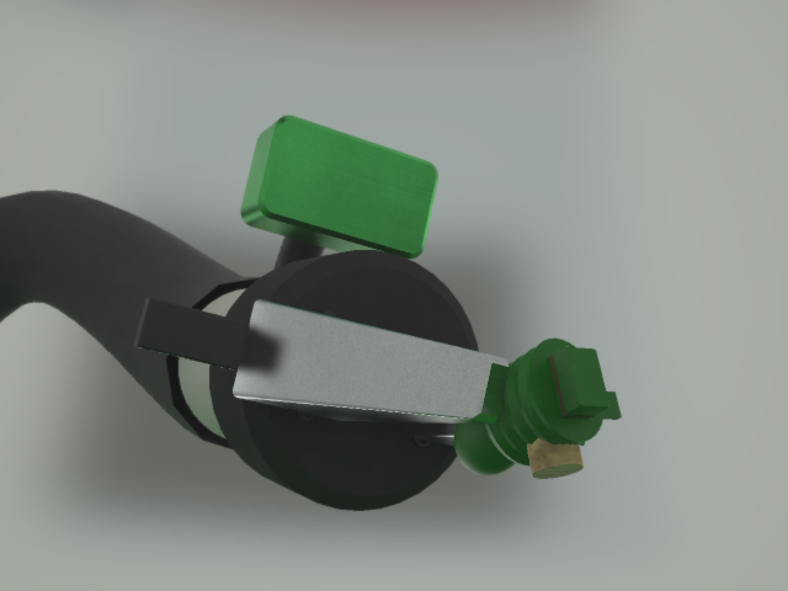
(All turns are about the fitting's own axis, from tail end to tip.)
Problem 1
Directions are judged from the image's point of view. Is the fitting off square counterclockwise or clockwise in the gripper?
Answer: counterclockwise
